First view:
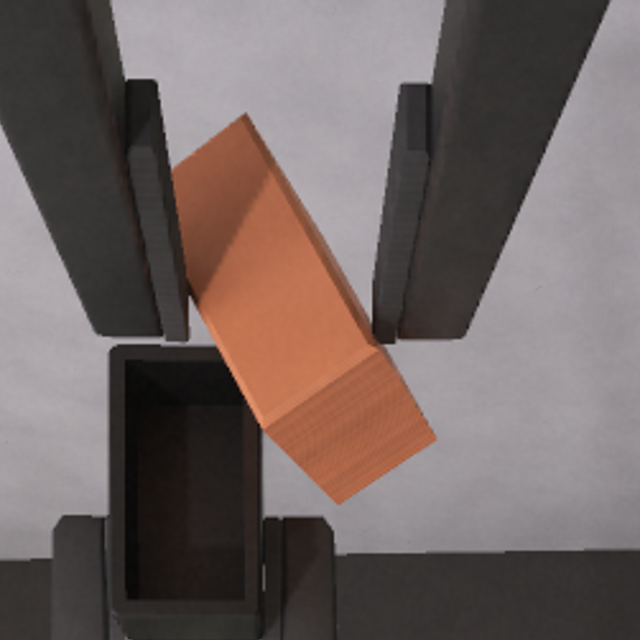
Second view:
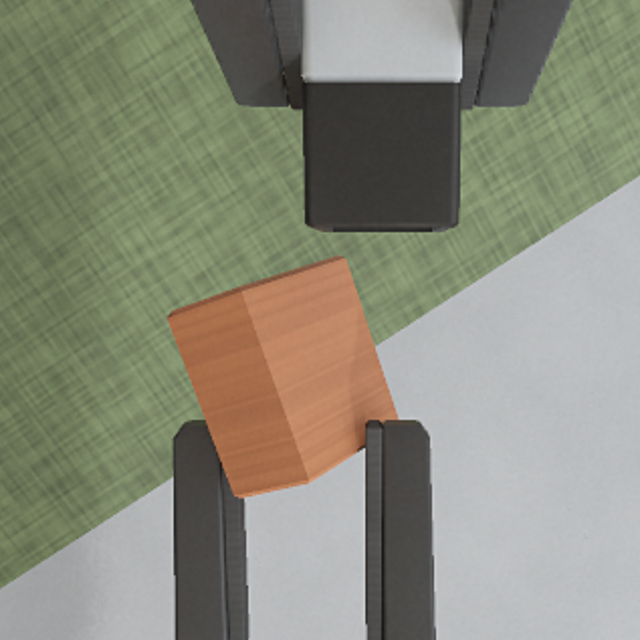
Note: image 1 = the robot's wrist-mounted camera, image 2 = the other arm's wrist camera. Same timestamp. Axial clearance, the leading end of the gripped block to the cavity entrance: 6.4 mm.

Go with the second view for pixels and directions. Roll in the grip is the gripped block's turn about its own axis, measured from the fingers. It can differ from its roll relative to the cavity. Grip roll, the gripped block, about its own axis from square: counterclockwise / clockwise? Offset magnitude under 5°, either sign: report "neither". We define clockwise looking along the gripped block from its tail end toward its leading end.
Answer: counterclockwise
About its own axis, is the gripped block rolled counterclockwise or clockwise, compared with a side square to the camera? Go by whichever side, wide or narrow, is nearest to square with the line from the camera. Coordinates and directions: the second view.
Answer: counterclockwise
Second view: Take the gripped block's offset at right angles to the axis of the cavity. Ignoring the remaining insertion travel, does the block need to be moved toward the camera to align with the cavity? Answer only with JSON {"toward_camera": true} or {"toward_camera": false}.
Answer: {"toward_camera": true}
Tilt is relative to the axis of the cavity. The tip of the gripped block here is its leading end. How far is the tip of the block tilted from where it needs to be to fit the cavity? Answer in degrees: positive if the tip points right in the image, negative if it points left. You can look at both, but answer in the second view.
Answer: -18°
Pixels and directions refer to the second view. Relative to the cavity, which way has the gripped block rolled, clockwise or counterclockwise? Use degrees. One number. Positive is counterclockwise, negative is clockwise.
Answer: 29
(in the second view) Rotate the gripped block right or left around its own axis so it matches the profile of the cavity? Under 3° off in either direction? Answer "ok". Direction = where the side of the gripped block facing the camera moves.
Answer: right
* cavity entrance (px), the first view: (184,480)
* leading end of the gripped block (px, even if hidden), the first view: (332,373)
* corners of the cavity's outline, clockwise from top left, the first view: (124,360), (243,361), (244,600), (125,600)
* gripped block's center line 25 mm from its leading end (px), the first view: (254,270)
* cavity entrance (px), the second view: (382,229)
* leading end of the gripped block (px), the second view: (258,281)
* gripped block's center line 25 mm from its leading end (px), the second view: (321,457)
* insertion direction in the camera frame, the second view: [0.00, -0.96, -0.27]
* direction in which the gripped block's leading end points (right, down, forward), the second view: [-0.32, -0.91, -0.25]
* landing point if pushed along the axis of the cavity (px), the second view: (257,231)
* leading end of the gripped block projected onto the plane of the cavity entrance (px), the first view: (330,396)
